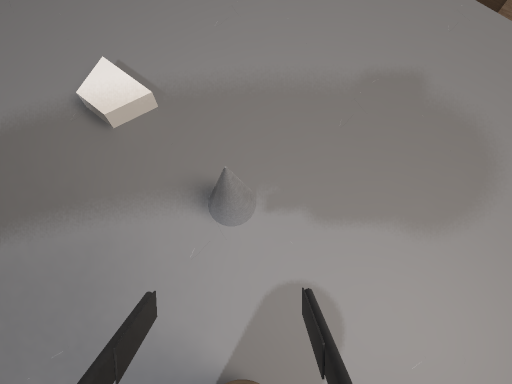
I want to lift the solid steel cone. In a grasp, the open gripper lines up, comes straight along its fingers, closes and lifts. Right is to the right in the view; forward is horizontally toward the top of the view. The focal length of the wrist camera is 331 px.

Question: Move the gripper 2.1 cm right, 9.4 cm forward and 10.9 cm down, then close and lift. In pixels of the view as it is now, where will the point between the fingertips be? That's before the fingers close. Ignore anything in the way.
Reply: (268, 190)

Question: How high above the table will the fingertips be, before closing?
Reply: 3.4 cm

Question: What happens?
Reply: A finger hits the solid steel cone on the way in.
